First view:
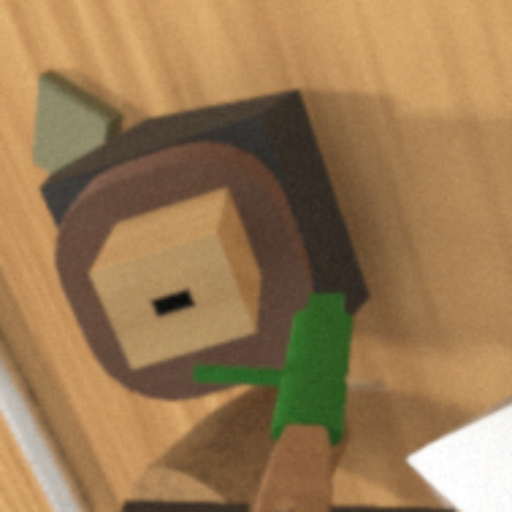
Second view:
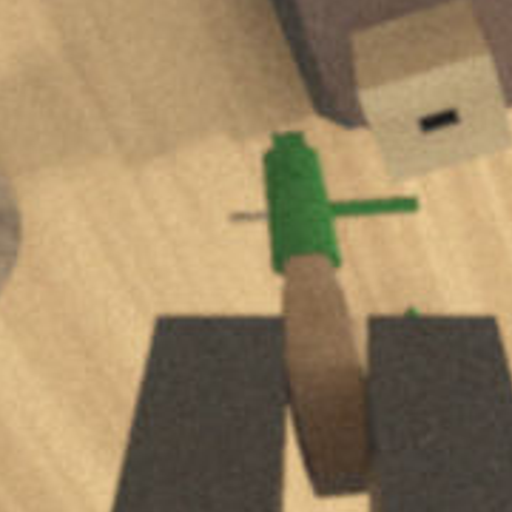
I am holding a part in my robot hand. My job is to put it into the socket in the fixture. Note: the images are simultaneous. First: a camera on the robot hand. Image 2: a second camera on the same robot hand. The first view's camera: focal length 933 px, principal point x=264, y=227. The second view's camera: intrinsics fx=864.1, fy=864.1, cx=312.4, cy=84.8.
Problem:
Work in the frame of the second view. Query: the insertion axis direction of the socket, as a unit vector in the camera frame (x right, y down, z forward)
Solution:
[0.00, -0.45, 0.89]
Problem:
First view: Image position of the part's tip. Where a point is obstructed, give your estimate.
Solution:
x=326, y=298
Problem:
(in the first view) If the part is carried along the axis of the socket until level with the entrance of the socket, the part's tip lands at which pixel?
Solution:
x=326, y=294
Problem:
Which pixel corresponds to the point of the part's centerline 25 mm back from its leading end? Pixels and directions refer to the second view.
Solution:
x=305, y=255
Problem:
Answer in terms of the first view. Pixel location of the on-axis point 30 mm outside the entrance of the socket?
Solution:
x=130, y=443
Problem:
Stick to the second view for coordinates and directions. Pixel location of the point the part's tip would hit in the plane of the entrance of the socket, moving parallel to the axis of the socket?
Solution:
x=287, y=131
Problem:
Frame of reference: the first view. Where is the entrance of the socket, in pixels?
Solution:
x=173, y=303
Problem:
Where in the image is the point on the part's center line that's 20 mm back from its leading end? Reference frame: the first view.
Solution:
x=312, y=395
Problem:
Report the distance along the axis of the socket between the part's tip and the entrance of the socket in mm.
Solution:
1.3 mm
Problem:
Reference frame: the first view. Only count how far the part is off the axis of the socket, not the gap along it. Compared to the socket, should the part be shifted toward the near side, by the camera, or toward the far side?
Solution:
Toward the far side, 3.5 mm.
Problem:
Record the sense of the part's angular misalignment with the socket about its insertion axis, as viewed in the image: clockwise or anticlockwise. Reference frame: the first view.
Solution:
clockwise
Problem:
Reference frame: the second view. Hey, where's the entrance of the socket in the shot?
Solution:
x=438, y=120
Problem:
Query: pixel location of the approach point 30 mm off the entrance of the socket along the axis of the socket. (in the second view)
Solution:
x=481, y=285
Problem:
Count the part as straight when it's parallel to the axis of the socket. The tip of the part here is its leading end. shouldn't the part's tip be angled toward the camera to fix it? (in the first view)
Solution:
no
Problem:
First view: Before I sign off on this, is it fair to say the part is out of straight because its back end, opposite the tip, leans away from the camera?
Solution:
Yes
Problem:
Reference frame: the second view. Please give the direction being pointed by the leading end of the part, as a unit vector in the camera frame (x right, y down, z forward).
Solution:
[-0.10, -0.39, 0.92]
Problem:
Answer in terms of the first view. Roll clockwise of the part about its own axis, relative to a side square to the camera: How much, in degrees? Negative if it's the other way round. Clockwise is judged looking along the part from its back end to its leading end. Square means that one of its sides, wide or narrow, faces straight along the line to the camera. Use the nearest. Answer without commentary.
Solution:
-7
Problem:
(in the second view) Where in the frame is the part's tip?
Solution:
x=287, y=136
